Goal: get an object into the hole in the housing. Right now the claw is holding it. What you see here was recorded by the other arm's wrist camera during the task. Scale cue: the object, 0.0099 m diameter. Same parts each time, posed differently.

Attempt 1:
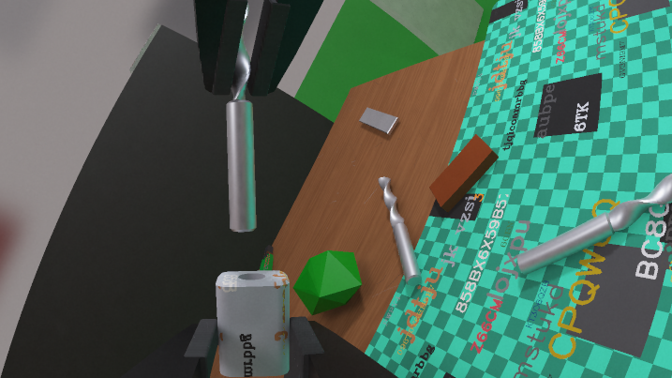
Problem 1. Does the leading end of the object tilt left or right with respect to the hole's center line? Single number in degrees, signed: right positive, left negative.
0

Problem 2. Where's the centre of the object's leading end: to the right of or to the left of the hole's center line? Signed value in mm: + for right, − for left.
-2.8

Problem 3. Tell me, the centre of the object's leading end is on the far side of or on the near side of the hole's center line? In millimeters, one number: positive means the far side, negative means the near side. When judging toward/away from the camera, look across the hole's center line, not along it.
3.5

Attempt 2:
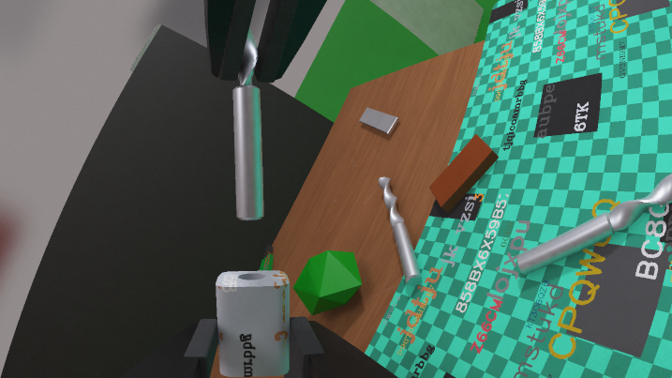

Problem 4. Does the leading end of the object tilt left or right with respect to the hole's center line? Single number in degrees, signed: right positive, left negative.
0

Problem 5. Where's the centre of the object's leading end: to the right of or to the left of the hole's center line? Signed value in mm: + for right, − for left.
0.0

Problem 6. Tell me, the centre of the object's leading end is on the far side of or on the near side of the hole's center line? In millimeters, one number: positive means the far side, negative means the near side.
0.0

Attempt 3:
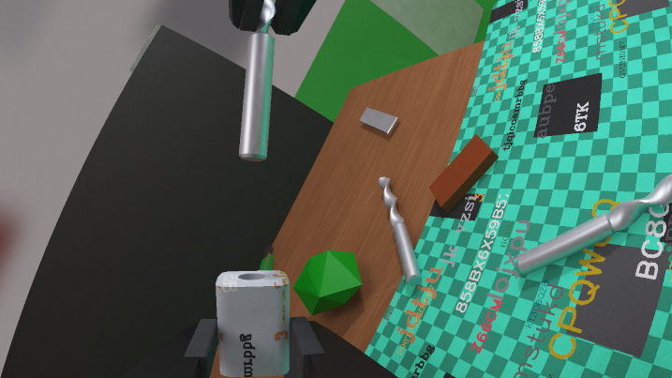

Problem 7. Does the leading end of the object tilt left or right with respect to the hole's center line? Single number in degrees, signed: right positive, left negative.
-6

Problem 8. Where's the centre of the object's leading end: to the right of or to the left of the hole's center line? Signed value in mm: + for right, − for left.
1.4

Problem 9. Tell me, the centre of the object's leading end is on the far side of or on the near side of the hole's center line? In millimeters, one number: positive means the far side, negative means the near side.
-3.9

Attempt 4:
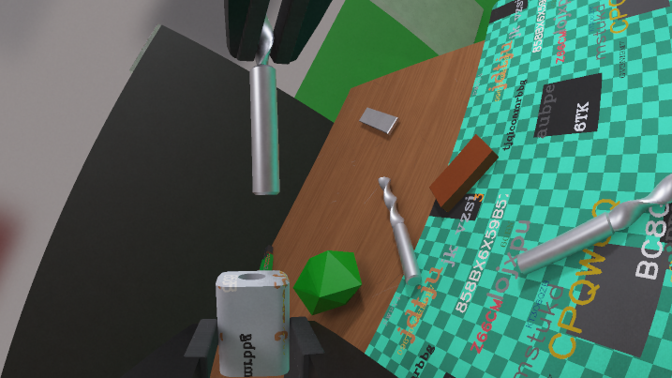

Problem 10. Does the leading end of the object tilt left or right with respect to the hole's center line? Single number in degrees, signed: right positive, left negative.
0

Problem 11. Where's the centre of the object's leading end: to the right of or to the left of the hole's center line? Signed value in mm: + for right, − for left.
6.0

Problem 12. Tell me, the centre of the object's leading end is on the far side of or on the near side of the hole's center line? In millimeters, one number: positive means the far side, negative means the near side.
1.8

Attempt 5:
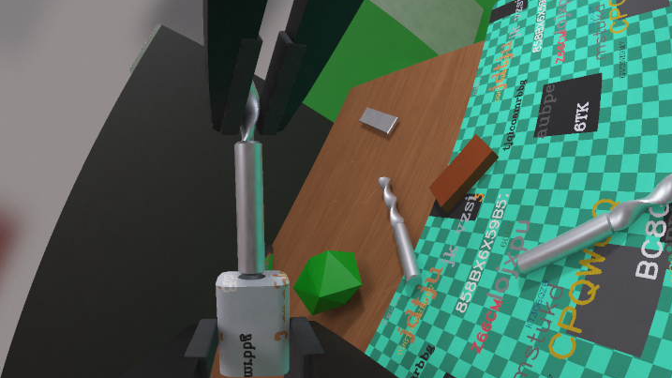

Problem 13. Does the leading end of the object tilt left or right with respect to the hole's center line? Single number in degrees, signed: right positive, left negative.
0

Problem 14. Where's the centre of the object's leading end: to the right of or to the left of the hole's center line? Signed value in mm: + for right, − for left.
0.0

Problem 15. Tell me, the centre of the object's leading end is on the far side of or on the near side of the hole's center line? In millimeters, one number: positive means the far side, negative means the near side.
0.0

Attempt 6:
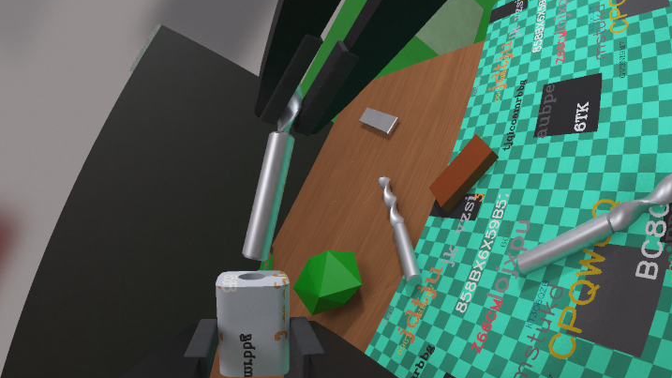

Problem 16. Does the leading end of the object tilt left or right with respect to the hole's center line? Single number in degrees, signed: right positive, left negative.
-15

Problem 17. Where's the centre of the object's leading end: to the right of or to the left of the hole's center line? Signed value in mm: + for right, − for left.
1.1

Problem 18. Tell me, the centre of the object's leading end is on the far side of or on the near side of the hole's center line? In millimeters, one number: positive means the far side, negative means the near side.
2.4

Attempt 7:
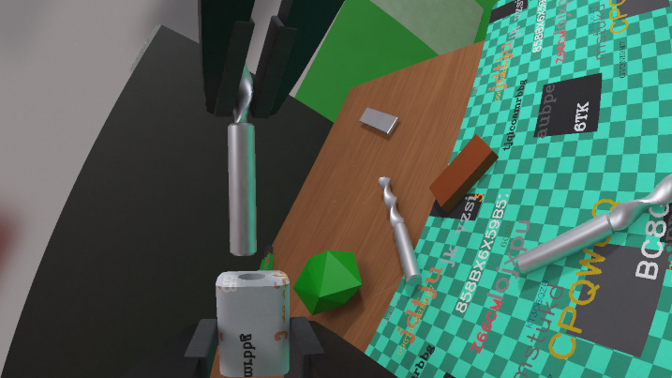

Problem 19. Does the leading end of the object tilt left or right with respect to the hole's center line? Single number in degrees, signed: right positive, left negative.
-1

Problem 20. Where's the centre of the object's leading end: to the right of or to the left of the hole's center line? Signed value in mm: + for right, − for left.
-2.9

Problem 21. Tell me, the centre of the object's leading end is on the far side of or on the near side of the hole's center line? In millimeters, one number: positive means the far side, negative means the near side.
2.3
